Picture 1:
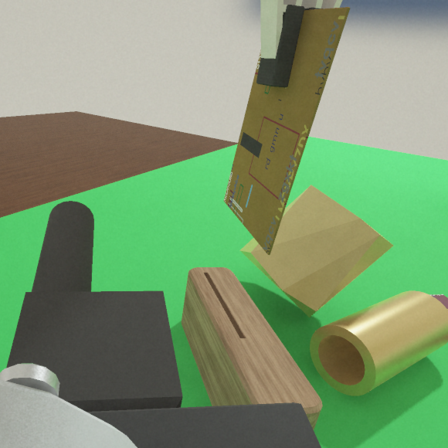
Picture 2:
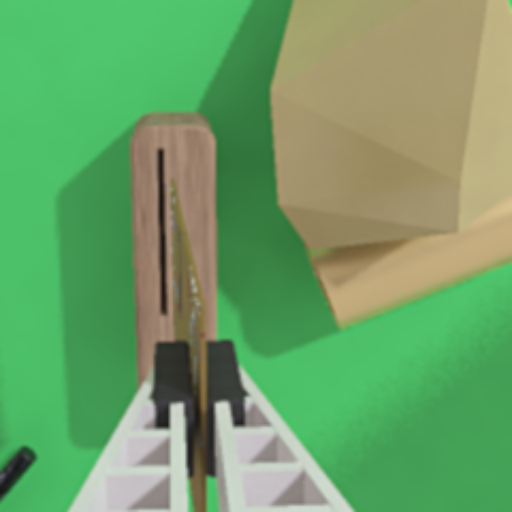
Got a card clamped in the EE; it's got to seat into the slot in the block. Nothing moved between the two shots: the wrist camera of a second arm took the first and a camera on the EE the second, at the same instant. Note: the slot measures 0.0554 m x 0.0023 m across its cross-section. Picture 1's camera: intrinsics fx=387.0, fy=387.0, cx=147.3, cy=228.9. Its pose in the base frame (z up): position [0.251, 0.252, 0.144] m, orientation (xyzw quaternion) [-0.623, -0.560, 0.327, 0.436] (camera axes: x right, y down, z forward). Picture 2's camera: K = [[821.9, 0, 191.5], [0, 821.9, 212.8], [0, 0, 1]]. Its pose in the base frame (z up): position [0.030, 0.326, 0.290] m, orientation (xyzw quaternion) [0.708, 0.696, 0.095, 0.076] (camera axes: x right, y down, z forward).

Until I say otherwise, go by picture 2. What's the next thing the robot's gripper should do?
Swing the card's tail end 3° left and 3° towards the camera, pivoting on its tip. Shift the card 3.5 mm left. Then slide it straight in.
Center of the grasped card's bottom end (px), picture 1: [243, 224]
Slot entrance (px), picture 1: [221, 300]
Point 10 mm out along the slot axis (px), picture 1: [225, 283]
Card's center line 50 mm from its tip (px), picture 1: [274, 112]
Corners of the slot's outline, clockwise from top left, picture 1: [203, 272], [207, 272], [245, 337], [240, 337]
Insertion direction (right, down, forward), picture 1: [-0.08, 0.91, 0.41]
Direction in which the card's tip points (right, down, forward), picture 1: [-0.14, 0.89, 0.44]
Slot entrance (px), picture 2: [162, 234]
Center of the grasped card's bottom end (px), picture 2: [174, 274]
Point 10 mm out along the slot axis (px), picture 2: [162, 242]
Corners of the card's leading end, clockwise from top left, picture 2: [170, 183], [174, 183], [177, 360], [173, 360]
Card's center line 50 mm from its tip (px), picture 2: [188, 358]
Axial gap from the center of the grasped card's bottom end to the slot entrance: 41.5 mm
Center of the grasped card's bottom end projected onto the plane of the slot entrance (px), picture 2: [173, 234]
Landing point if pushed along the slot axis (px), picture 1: [228, 300]
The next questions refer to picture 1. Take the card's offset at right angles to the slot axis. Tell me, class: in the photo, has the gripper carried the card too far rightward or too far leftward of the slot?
It has carried it too far rightward.
